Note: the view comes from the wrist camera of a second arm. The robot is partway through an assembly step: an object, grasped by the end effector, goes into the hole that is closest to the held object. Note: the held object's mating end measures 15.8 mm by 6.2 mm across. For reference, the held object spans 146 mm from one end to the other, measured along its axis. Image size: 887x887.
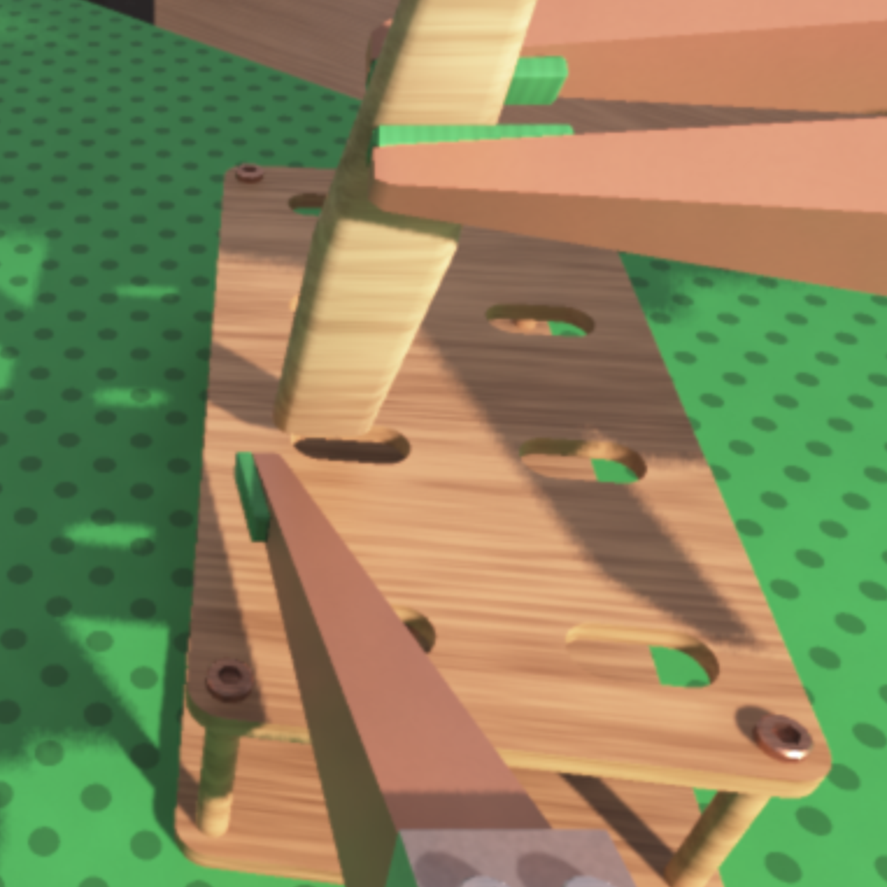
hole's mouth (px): [350, 442]
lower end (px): [319, 425]
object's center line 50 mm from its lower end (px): [369, 281]
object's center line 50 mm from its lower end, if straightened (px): [367, 139]
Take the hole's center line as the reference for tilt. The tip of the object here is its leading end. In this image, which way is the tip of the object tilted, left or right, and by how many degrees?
Left, 4 degrees
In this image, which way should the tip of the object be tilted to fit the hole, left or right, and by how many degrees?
Right, 4 degrees
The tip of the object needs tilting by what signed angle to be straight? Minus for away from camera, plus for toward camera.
+29°
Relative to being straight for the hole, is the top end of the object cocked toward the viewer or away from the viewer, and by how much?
Toward the viewer, 29°
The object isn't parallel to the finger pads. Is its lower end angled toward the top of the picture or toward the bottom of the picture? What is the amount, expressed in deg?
0°
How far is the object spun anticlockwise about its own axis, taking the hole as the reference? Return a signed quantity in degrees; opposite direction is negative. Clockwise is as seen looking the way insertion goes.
2
